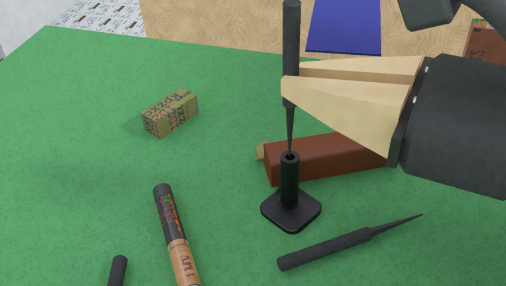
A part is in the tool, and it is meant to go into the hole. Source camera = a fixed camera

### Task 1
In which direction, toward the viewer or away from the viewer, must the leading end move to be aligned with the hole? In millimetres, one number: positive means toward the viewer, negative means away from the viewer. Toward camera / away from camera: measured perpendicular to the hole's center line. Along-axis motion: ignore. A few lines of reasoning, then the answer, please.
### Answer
Leading end at (289, 155), hole at (290, 156)
Gap along the axis ≈ 1.5 mm
Pushed straight in, it lands at (289, 157)
Its miss has a component of 0.5 px toward the viewer
Scale that way ≈ 0.88 px/mm
Offset = 0.5 / 0.88 = 0.6 mm
Final answer: -0.6
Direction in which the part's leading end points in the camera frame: [0.04, 0.74, 0.67]
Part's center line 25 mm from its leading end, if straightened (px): (289, 131)
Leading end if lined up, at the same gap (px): (290, 155)
